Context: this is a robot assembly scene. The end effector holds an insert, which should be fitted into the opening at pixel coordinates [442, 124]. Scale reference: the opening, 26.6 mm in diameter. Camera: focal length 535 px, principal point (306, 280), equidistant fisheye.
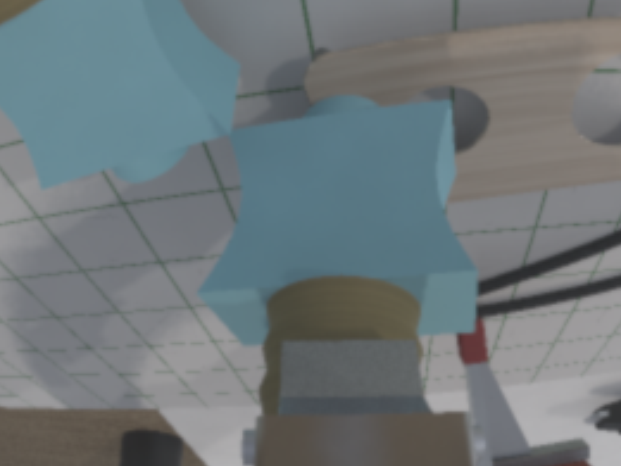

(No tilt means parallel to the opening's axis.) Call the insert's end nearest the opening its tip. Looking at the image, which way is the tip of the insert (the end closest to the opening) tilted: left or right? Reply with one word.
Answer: right
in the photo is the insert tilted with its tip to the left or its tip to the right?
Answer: right
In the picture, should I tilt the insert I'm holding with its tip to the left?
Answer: Yes
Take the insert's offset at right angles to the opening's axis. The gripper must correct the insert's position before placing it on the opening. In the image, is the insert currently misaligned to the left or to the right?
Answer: To the left
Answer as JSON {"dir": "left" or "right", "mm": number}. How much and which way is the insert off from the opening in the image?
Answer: {"dir": "left", "mm": 25.6}
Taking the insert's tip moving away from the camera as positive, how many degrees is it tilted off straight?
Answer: -2°
